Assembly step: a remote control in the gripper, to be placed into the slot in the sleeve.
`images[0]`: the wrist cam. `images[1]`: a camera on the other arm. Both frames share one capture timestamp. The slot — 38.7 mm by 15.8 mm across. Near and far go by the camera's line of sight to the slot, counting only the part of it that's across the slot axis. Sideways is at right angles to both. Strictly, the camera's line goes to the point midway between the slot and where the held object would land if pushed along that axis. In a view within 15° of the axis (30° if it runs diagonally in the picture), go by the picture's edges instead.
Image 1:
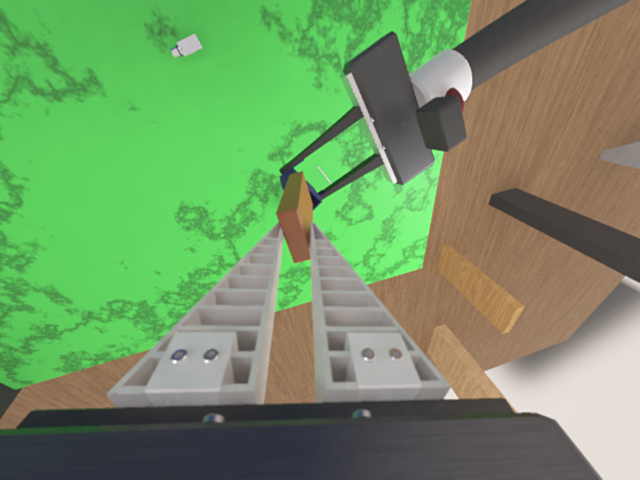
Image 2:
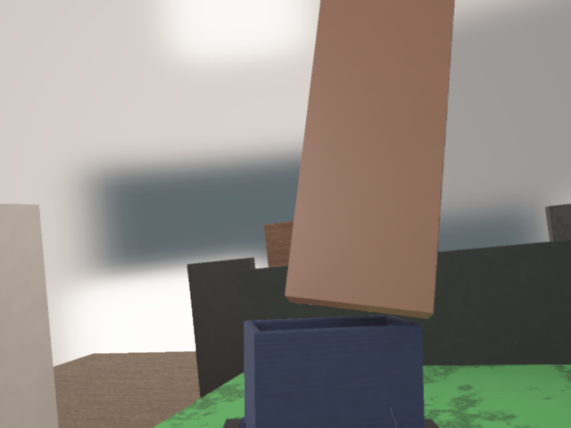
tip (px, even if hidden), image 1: (301,189)
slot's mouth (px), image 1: (303,195)
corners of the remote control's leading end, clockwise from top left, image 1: (291,175), (302,172), (310,203), (301,205)
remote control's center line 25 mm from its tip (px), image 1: (300,196)
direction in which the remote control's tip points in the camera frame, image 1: [-0.03, -0.46, 0.89]
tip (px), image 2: (359,310)
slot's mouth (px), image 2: (329,322)
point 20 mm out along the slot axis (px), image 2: (327,247)
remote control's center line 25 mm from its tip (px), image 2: (367,216)
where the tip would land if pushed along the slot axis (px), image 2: (359,323)
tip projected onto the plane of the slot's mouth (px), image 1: (301,188)
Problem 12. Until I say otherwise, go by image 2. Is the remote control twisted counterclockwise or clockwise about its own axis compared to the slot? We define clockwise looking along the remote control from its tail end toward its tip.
clockwise
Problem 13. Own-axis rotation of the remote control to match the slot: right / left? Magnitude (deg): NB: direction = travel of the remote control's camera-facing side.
29.0 degrees right
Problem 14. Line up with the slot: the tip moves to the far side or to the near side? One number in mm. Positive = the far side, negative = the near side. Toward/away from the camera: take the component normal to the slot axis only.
1.4
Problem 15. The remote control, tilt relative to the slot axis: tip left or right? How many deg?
6.8 degrees left
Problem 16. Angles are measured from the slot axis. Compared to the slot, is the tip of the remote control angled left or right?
Left.
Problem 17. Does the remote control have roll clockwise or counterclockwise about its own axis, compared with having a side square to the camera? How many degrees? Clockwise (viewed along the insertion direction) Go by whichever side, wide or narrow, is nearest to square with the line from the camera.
8.7 degrees clockwise
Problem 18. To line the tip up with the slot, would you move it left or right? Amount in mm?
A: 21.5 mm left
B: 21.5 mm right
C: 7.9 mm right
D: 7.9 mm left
D
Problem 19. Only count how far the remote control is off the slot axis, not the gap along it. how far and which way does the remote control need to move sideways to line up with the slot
7.9 mm left
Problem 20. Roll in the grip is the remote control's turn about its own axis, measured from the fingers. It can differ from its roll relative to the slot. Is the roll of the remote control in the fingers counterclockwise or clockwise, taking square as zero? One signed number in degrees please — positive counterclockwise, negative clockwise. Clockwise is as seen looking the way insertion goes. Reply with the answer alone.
19.0
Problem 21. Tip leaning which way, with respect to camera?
Toward the camera.
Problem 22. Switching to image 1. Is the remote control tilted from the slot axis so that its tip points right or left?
right
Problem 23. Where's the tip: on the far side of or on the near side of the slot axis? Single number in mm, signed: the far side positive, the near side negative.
-7.9
